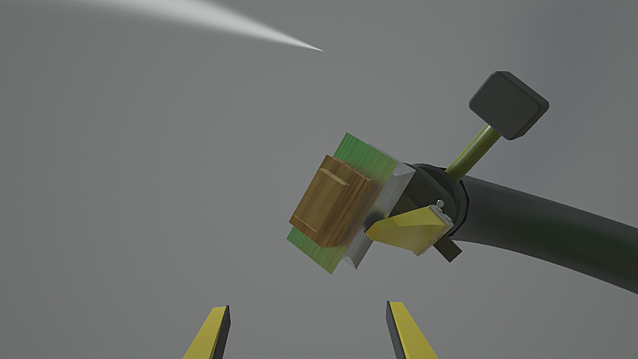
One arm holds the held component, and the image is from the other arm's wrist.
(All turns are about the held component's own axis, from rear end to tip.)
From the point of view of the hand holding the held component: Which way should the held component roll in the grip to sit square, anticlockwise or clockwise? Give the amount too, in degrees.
anticlockwise, 13.7 deg
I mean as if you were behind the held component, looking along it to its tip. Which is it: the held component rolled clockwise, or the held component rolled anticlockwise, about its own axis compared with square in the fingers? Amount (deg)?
clockwise, 13.7 deg
